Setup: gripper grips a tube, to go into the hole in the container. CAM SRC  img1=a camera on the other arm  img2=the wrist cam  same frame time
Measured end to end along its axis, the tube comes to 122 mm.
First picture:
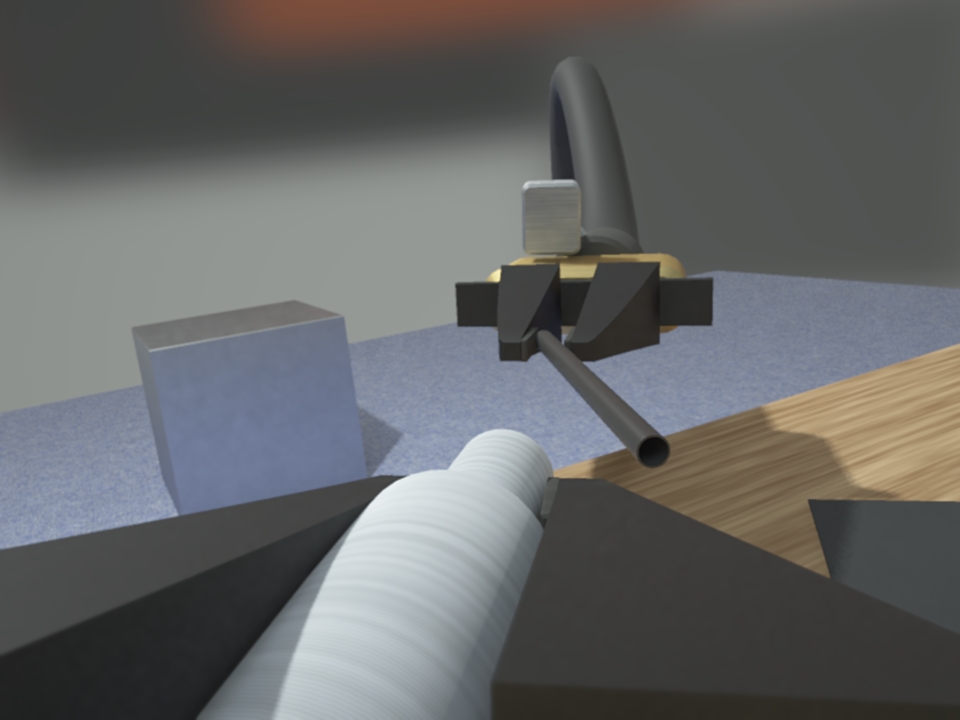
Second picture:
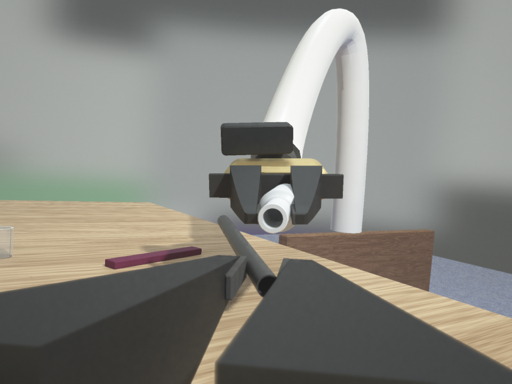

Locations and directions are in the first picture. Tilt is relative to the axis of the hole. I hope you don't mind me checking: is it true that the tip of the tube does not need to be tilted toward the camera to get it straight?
Yes

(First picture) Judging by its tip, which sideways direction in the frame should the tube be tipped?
Left

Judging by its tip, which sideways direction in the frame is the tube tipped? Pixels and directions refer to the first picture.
Right

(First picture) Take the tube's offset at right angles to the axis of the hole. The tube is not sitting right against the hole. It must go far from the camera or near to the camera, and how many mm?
Far from the camera, by 7.9 mm.

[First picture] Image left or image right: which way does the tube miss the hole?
Image right

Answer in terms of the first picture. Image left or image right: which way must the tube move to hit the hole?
Image left
